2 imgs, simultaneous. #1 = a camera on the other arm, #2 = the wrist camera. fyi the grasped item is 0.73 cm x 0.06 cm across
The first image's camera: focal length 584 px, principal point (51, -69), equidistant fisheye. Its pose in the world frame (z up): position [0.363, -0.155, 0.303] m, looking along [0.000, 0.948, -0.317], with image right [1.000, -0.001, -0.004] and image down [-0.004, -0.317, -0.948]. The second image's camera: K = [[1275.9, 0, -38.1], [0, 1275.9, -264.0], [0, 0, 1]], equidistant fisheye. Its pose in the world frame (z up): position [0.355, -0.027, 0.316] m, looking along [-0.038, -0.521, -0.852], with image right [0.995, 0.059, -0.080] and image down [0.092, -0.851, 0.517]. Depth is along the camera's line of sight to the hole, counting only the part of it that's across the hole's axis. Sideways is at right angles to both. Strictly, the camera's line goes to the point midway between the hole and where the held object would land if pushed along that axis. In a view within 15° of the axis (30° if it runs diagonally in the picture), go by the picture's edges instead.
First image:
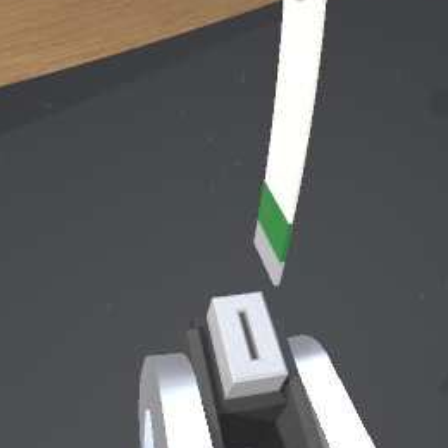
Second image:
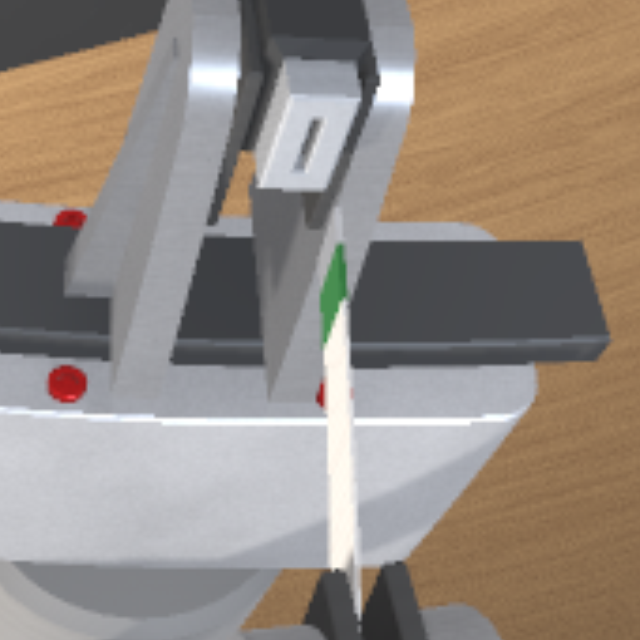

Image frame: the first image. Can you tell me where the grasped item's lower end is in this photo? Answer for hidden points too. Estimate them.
(266, 263)

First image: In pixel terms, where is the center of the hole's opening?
(249, 333)

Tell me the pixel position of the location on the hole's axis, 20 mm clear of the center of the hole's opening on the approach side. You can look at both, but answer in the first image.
(289, 230)

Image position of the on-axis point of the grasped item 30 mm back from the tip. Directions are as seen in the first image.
(300, 31)

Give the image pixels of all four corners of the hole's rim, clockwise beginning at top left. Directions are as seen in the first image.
(238, 310), (246, 309), (260, 357), (252, 358)

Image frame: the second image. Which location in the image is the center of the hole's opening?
(309, 147)

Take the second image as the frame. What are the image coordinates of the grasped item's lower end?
(329, 233)

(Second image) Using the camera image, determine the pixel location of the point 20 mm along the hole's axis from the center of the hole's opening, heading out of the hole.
(334, 324)

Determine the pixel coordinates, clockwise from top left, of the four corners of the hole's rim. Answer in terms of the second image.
(313, 120), (324, 120), (304, 173), (294, 173)

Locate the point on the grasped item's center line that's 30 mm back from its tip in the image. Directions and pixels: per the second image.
(343, 541)

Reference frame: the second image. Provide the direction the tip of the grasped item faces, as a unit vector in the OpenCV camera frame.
[0.15, -0.47, 0.87]

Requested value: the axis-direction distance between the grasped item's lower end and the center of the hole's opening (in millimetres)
12 mm

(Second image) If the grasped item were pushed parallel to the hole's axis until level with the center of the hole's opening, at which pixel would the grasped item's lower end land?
(313, 131)

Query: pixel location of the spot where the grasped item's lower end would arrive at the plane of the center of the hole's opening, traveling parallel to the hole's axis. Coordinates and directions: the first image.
(244, 319)

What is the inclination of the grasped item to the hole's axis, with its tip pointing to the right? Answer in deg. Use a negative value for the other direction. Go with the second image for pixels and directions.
+3

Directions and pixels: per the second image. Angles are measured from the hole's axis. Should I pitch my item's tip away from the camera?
No.

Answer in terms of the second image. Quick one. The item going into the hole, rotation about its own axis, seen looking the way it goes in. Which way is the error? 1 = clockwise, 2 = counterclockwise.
2

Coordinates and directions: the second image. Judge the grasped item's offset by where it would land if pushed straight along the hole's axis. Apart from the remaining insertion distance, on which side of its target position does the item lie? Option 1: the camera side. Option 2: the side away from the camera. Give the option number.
1
